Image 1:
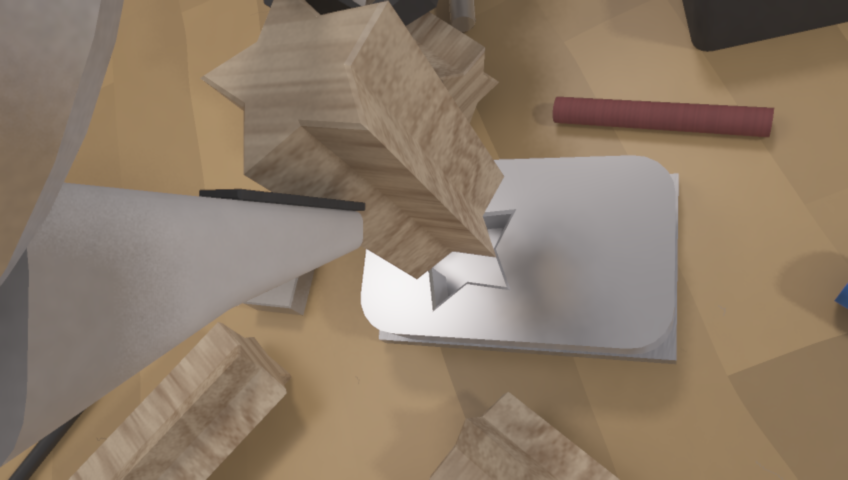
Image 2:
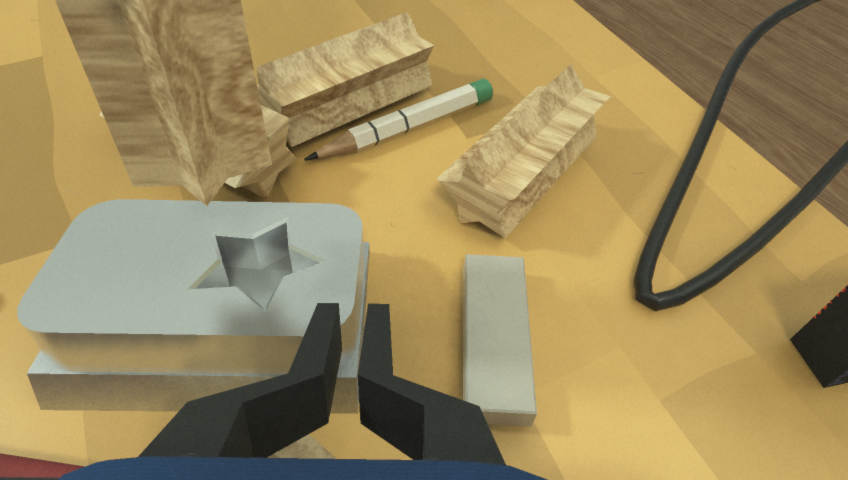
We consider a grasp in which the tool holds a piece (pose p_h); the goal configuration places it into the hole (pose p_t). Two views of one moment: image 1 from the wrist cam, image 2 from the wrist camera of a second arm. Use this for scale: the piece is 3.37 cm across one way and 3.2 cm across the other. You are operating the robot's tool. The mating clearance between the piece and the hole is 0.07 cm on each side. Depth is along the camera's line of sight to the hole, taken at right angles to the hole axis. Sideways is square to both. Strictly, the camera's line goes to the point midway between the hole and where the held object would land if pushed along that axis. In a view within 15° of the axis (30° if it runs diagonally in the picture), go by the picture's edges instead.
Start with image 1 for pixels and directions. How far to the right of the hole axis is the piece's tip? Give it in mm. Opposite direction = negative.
7.5
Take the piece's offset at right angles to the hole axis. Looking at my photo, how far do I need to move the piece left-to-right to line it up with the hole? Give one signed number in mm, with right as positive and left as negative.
-7.5 mm
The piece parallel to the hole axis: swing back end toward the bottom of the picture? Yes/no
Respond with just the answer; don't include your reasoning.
Yes
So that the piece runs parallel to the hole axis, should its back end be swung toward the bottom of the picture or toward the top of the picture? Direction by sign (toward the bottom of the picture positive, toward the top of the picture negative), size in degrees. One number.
2
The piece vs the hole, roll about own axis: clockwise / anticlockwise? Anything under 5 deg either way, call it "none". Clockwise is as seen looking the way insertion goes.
none
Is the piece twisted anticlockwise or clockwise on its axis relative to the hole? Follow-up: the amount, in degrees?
Clockwise, 1 deg
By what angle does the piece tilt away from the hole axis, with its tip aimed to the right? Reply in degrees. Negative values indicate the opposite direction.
0
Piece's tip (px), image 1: (446, 216)
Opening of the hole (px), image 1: (458, 248)
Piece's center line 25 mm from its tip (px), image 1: (410, 182)
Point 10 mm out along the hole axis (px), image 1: (448, 240)
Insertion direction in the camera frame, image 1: [0.34, 0.24, 0.91]
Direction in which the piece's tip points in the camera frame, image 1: [0.34, 0.27, 0.90]
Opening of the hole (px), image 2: (256, 259)
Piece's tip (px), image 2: (204, 164)
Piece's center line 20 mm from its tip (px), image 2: (184, 96)
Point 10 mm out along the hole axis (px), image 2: (250, 235)
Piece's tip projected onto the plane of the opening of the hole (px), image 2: (231, 258)
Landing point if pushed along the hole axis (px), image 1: (482, 248)
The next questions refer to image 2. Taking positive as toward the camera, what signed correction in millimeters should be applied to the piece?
+2.9 mm
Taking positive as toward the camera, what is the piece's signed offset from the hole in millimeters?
-2.9 mm
